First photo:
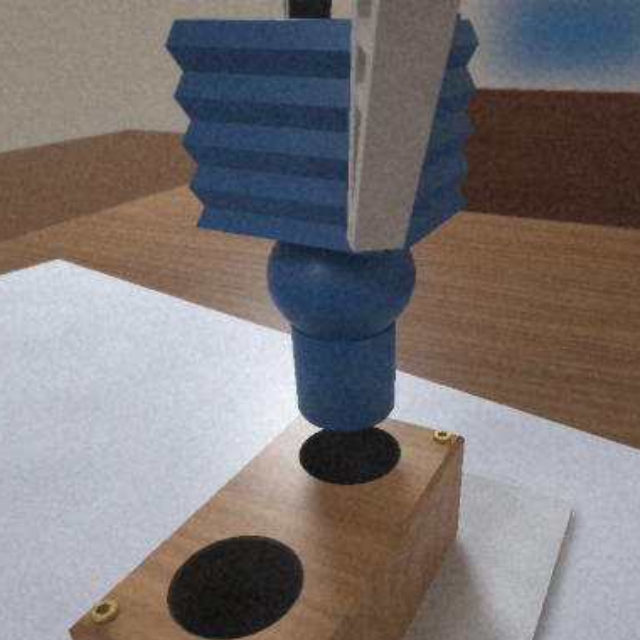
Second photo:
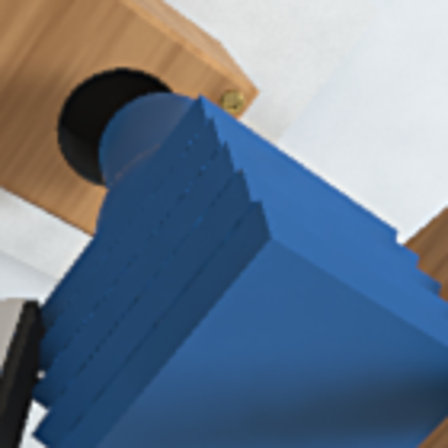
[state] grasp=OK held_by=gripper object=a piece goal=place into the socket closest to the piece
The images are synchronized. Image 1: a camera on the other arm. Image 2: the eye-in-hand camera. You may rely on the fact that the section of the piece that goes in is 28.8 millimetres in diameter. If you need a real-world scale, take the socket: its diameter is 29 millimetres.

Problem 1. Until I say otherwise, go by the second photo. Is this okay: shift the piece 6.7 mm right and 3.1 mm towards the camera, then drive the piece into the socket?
Not yet. That move goes the wrong way. Move the piece 6.7 mm left and 3.1 mm towards the camera. Then slide it straight in.
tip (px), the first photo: [346, 405]
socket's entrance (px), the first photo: [350, 452]
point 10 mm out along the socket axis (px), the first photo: [348, 424]
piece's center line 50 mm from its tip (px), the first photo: [340, 238]
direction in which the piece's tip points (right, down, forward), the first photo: [0.00, 0.84, 0.54]
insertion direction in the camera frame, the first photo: [0.00, 0.85, 0.53]
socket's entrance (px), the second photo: [121, 130]
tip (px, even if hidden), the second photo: [162, 150]
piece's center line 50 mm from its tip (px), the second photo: [208, 262]
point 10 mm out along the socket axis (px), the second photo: [128, 147]
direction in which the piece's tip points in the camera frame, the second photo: [-0.22, -0.53, 0.82]
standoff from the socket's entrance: 11.9 mm
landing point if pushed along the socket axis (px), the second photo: [152, 130]
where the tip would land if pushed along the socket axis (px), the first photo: [348, 438]

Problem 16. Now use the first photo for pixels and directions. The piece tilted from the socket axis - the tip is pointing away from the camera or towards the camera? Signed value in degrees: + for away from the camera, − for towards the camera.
1.0
